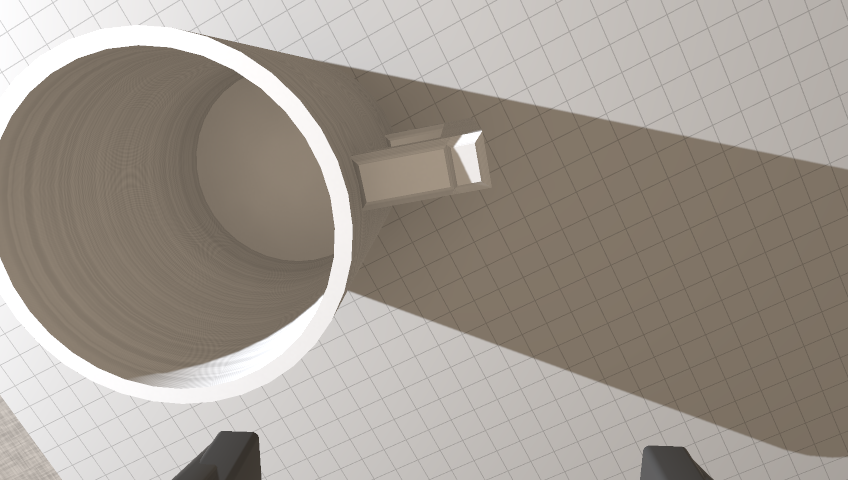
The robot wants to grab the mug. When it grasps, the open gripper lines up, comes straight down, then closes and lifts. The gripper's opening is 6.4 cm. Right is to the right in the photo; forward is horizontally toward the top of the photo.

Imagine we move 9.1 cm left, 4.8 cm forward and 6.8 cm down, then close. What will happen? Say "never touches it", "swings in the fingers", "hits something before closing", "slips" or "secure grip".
secure grip
